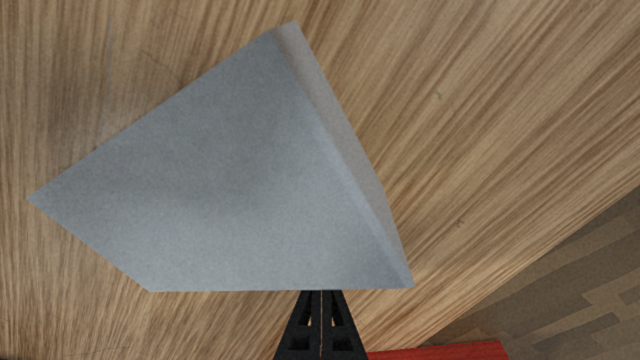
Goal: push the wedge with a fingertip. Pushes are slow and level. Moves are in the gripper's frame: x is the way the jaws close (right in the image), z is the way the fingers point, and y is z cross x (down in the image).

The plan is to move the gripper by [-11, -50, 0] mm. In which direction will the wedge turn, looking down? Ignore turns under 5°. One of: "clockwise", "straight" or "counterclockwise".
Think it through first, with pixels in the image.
The push goes from [321, 282] to [289, 174].
In the image, it goes mostly up.
The center of mass is at [228, 194]. Projected to the push's height, it's at [237, 177].
The push's line passes right of the center of mass.
Pushing up, right of the center of mass, turns it counterclockwise.
Answer: counterclockwise

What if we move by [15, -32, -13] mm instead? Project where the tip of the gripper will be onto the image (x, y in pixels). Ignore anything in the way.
[371, 249]

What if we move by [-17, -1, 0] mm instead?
[279, 280]

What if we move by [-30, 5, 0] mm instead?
[248, 290]
